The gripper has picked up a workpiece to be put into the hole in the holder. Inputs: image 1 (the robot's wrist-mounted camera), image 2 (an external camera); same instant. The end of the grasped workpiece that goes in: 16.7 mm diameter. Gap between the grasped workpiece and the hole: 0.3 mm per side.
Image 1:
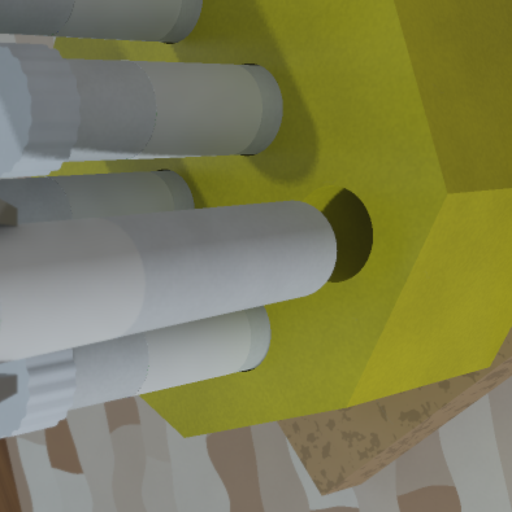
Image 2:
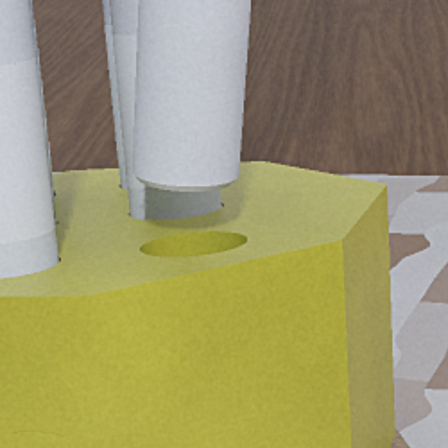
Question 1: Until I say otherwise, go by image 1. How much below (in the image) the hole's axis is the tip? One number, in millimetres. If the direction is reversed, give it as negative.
+1.7
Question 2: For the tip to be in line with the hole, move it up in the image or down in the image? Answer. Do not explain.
Up
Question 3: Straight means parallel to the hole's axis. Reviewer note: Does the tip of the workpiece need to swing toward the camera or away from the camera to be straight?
The tip needs to swing 9° toward the camera.
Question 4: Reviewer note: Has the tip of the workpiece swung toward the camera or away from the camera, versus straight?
The tip has swung 9° away from the camera.
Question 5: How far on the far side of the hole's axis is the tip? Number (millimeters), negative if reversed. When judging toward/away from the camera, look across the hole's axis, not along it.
-0.4
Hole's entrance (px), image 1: (331,234)
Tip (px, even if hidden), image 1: (295,248)
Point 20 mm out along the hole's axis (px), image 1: (256,243)
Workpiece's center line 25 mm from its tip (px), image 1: (212,261)
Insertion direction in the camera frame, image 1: [0.78, -0.11, 0.62]
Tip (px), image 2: (185,178)
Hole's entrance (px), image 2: (193,243)
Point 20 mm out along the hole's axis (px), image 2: (183,117)
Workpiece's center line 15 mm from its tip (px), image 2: (190,81)
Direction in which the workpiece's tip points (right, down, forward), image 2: [-0.02, 0.91, 0.42]
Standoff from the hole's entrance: 10.8 mm
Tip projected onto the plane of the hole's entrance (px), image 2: (190,246)
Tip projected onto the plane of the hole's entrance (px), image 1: (334,243)
